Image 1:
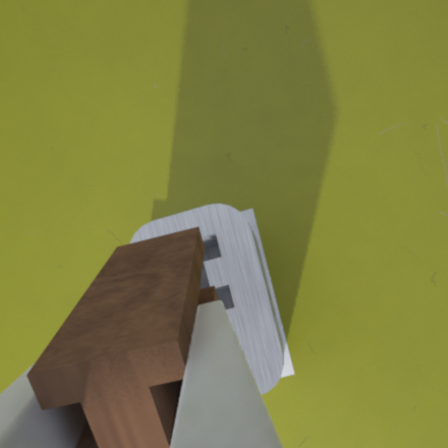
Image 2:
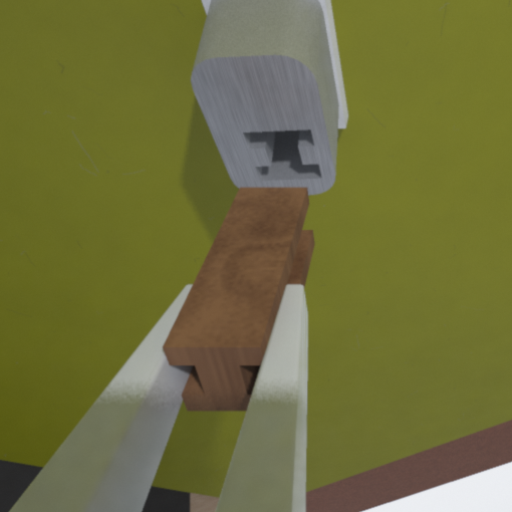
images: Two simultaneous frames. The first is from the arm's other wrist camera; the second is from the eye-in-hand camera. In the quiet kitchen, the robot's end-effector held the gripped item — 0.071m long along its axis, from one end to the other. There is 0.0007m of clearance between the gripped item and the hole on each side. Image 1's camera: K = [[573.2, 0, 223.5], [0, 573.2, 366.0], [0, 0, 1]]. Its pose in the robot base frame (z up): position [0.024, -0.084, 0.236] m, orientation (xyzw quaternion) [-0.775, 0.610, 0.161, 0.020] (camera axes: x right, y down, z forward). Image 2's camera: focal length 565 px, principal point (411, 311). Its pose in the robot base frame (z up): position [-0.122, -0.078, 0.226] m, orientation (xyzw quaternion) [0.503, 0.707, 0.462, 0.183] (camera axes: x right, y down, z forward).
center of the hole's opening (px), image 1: (189, 280)
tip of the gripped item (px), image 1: (169, 277)
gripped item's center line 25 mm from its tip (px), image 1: (159, 311)
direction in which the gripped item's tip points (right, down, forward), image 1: [0.00, -0.43, 0.90]
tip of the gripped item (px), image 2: (278, 216)
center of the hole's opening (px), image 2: (284, 156)
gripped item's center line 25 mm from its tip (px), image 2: (263, 261)
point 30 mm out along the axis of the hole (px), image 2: (276, 224)
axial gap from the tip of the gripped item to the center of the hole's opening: 26 mm
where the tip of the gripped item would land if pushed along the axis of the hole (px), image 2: (285, 157)
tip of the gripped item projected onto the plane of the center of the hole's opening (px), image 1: (187, 279)
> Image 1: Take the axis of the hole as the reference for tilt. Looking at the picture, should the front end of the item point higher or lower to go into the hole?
lower
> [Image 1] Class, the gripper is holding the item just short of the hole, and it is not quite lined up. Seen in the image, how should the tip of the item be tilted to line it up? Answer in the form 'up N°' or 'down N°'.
down 18.1°
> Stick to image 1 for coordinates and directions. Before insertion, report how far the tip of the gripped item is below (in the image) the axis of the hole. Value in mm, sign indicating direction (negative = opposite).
0
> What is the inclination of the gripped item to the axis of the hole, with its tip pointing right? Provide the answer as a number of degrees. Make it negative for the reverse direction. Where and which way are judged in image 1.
-5.8
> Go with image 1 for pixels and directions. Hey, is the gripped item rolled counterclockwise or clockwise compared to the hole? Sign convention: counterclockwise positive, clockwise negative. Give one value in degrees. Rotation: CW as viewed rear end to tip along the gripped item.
-1.9
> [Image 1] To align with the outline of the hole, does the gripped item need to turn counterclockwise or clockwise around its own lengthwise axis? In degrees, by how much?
1.9° counterclockwise
